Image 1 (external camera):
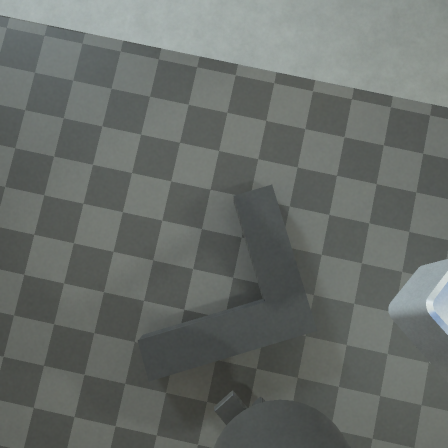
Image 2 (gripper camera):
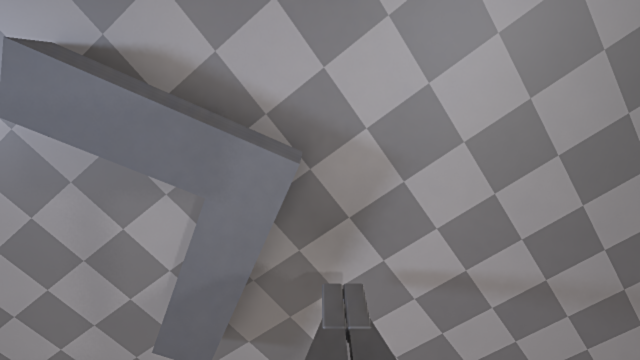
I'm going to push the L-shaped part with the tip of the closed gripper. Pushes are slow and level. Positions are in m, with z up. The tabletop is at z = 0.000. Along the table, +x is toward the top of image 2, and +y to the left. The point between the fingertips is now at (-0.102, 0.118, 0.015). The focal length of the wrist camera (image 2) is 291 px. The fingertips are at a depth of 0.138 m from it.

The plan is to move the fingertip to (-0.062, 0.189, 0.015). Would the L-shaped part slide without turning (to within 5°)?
Yes
